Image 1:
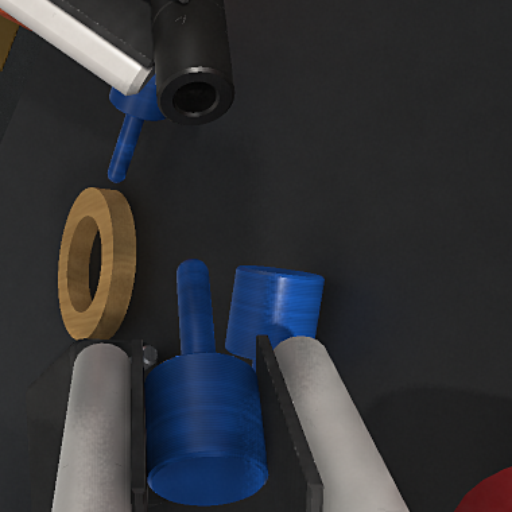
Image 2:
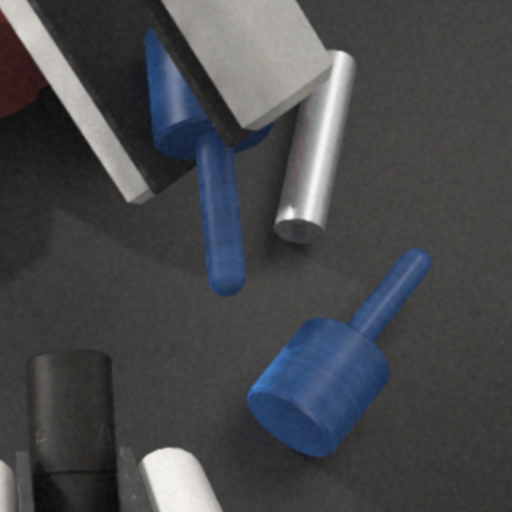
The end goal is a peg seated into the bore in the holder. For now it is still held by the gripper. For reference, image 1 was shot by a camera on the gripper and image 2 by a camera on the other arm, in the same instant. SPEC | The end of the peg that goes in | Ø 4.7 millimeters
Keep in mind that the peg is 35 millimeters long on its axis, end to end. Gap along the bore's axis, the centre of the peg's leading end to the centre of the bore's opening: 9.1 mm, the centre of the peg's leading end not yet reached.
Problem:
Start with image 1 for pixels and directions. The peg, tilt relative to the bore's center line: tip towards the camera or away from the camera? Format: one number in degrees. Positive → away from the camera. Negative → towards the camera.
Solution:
2
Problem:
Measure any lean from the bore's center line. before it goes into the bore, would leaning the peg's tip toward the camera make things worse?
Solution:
no
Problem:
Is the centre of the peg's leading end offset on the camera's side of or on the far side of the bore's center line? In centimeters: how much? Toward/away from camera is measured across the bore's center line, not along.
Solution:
far side, 2.29 cm
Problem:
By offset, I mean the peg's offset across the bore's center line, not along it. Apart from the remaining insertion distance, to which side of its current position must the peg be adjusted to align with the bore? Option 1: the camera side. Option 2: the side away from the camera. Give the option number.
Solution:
1
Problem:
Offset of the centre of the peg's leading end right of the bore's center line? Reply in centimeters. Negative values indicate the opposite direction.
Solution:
-0.24
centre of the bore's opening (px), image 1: (195, 99)
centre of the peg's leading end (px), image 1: (191, 262)
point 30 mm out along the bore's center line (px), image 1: (213, 287)
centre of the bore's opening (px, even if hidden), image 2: (68, 357)
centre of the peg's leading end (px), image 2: (228, 295)
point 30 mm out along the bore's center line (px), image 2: (56, 113)
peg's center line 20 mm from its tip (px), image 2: (214, 142)
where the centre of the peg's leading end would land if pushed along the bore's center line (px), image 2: (233, 366)
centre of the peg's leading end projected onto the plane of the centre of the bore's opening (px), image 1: (188, 214)
